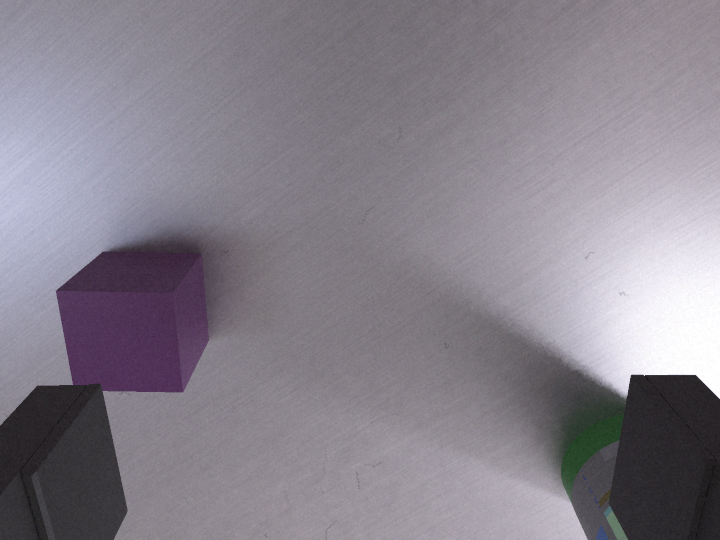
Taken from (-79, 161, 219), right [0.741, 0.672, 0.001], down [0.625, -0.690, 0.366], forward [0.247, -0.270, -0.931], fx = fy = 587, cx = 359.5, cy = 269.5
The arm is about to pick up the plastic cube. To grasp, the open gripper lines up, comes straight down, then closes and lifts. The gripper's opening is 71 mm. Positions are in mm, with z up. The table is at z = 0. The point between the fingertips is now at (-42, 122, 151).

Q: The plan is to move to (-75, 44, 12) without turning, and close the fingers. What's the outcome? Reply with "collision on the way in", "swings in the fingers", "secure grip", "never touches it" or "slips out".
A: secure grip

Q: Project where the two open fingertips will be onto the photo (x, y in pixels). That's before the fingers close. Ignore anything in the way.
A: (71, 290) and (256, 287)

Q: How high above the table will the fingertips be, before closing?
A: 12 mm

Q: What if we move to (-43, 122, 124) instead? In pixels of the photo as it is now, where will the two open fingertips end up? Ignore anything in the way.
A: (169, 351) and (555, 345)

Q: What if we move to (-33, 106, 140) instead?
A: (131, 494) and (550, 487)
